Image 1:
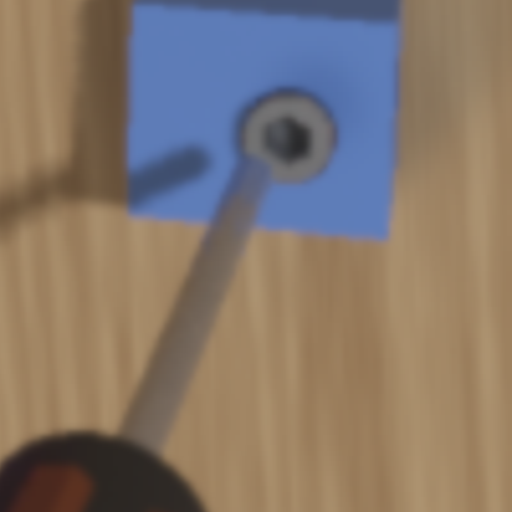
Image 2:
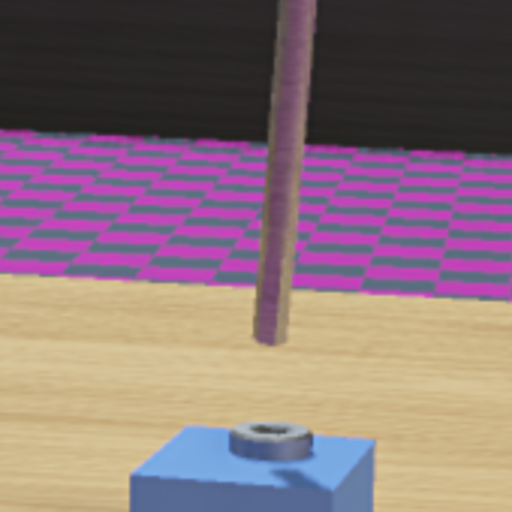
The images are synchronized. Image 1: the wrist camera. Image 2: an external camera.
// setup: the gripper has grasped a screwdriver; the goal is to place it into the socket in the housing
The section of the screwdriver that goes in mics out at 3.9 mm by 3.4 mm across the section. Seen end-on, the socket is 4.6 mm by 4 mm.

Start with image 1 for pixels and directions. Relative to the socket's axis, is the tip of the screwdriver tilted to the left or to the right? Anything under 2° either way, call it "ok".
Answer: Right
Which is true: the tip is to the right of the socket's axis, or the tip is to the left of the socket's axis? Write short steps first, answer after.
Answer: Tip at x=254, y=172, socket at x=287, y=140
Gap along the axis ≈ 10.1 mm
Pushed straight in, it lands at x=264, y=138
Its miss has a component of 23.3 px to the left
Scale that way ≈ 10.45 px/mm
Offset = 23.3 / 10.45 = 2.2 mm
Answer: Left
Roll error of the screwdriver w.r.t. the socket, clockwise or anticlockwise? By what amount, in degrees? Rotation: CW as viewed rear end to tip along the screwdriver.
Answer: Unclear from this view: somewhere between 4° clockwise and 26° anticlockwise. A closer look or another angle would help.
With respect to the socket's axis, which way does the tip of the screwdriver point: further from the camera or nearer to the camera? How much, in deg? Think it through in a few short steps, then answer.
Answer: Tip at x=254, y=172
50 mm back along its center line: x=149, y=419
If it were straight, that would be at x=192, y=384
The difference has a component of 48.5 px further from the camera
At about 11.99 px/mm, that's 48.5 / 11.99 = 4.0 mm
Its rear end leans asin(4.0 / 50) = 5° that way, so its tip points nearer to the camera
Answer: 5° nearer
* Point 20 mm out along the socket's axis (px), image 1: x=268, y=210
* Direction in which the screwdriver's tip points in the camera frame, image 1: [0.29, -0.21, 0.93]
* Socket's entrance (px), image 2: x=271, y=429
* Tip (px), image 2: x=269, y=342
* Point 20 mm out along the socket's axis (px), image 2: x=276, y=249
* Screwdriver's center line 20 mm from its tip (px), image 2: x=284, y=160
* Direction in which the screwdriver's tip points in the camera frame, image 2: [-0.10, 0.94, 0.33]
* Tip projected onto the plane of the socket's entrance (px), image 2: x=266, y=433
